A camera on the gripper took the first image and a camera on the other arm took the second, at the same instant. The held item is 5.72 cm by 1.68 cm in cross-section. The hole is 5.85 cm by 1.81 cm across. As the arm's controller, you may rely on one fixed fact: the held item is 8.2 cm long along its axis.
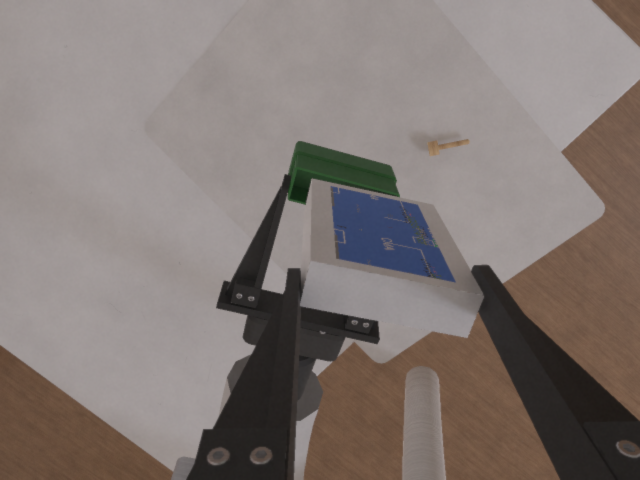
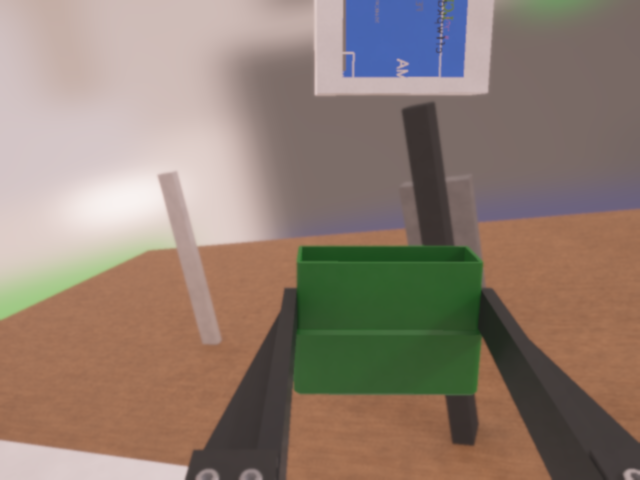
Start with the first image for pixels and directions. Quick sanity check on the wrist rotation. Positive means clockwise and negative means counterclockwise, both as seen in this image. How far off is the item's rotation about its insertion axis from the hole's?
-3°
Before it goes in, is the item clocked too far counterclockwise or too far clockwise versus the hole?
counterclockwise
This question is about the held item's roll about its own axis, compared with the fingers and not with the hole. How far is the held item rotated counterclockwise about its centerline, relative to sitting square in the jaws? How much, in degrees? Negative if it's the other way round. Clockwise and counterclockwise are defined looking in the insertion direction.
-14
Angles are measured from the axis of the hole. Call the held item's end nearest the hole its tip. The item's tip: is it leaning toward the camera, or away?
away
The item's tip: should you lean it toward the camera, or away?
toward
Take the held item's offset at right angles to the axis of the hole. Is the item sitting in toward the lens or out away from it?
in
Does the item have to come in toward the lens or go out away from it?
out
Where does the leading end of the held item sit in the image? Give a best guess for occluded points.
[368, 208]
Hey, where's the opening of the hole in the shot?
[343, 197]
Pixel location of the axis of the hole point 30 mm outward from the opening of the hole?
[346, 219]
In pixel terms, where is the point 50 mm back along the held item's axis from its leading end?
[380, 256]
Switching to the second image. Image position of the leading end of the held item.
[398, 94]
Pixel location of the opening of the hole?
[386, 253]
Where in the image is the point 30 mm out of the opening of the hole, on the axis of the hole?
[389, 166]
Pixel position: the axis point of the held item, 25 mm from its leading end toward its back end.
[400, 17]
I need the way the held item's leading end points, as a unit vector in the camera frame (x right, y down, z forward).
[0.00, 0.97, 0.23]
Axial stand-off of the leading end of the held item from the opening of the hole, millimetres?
53 mm
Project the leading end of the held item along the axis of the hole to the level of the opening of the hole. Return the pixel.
[392, 240]
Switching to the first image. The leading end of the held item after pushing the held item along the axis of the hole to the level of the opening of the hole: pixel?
[360, 170]
